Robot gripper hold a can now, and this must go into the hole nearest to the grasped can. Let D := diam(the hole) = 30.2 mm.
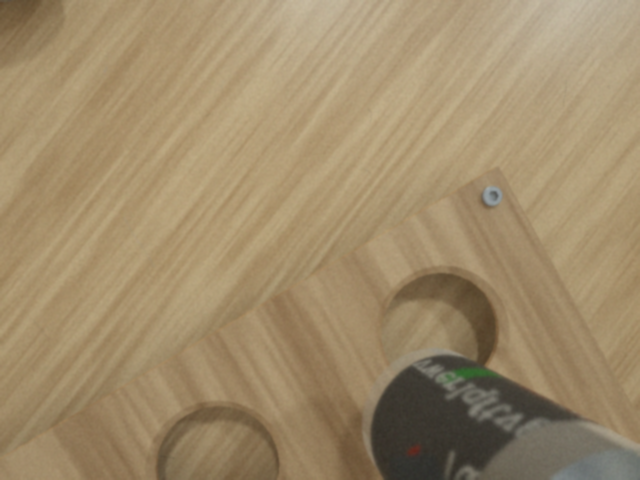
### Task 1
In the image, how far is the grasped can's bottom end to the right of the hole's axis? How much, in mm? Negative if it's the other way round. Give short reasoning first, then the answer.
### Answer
Leading end at (425, 414), hole at (442, 334)
Gap along the axis ≈ 23.9 mm
Pushed straight in, it lands at (397, 377)
Its miss has a component of 44.9 px left
Scale that way ≈ 3.98 px/mm
Offset = 44.9 / 3.98 = 11.3 mm
Answer: -11.3
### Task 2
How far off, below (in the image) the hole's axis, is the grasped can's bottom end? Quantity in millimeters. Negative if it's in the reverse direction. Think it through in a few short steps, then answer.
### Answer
Leading end at (425, 414), hole at (442, 334)
Gap along the axis ≈ 23.9 mm
Pushed straight in, it lands at (397, 377)
Its miss has a component of 42.4 px toward the bottom of the picture
Scale that way ≈ 4.02 px/mm
Offset = 42.4 / 4.02 = 10.5 mm
Answer: 10.5
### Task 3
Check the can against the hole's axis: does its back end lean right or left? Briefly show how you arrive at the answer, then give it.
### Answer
Leading end at (425, 414)
20 mm back along its center line: (480, 463)
If it were straight, that would be at (462, 465)
The difference has a component of 19.1 px right
At about 6.36 px/mm, that's 19.1 / 6.36 = 3.0 mm
Its back end leans asin(3.0 / 20) = 9° that way, so its leading end points left
Answer: right
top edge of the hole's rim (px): (443, 273)
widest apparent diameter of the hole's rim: 121 px
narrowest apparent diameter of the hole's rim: 118 px
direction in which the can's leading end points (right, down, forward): [-0.21, -0.01, 0.98]
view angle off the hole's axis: 22 degrees
